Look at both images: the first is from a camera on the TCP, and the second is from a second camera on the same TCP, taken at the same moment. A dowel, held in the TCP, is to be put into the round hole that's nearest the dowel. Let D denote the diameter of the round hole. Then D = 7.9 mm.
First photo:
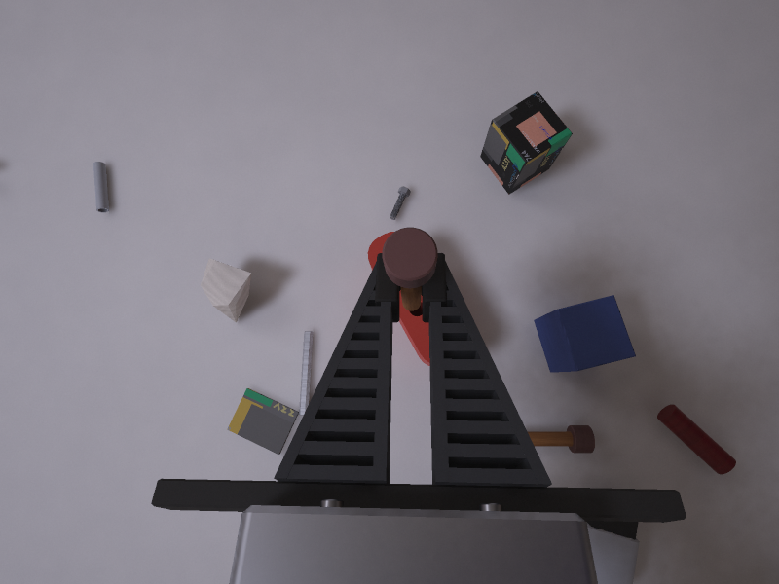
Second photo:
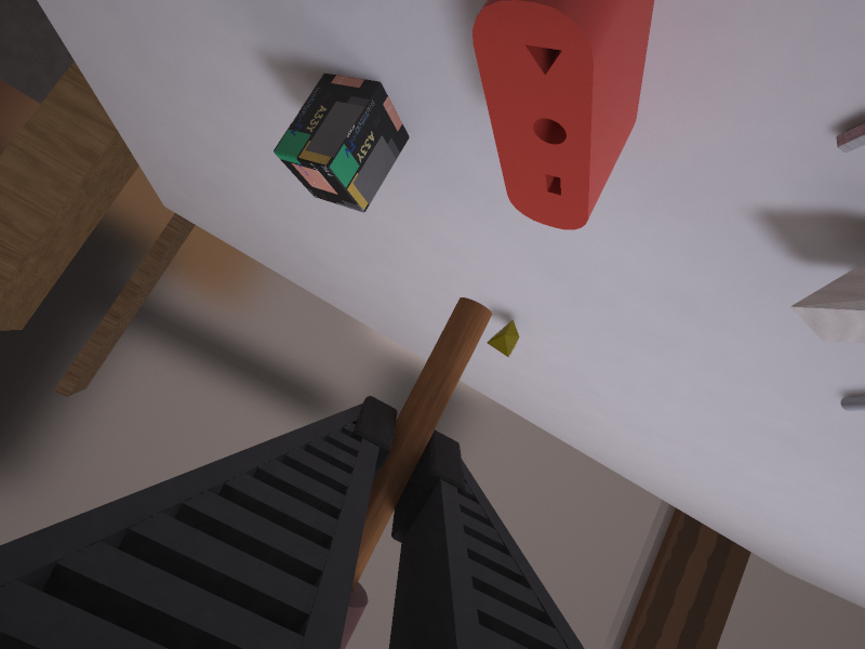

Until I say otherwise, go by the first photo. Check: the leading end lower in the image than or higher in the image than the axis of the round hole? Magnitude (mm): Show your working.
Leading end at x=411, y=301, round hole at x=416, y=308
Gap along the axis ≈ 44.1 mm
Pushed straight in, it lands at x=411, y=317
Its miss has a component of 8.9 px down in the image
Scale that way ≈ 2.03 px/mm
Offset = 8.9 / 2.03 = 4.4 mm
Answer: lower, 4.4 mm
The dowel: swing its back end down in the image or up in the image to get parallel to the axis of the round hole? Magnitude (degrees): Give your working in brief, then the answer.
Leading end at x=411, y=301
50 mm back along its center line: x=410, y=269
If it were straight, that would be at x=411, y=270
The difference has a component of 1.5 px up in the image
At about 3.54 px/mm, that's 1.5 / 3.54 = 0.4 mm
Its back end leans asin(0.4 / 50) = 0° that way
Answer: 0°
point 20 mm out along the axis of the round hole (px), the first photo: x=417, y=301
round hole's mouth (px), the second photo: x=549, y=131
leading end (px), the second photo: x=475, y=306
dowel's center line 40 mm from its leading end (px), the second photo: x=378, y=497
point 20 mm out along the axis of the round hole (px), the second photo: x=510, y=206
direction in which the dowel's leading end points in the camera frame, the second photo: [0.46, -0.87, 0.18]
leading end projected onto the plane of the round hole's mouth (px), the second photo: x=568, y=128
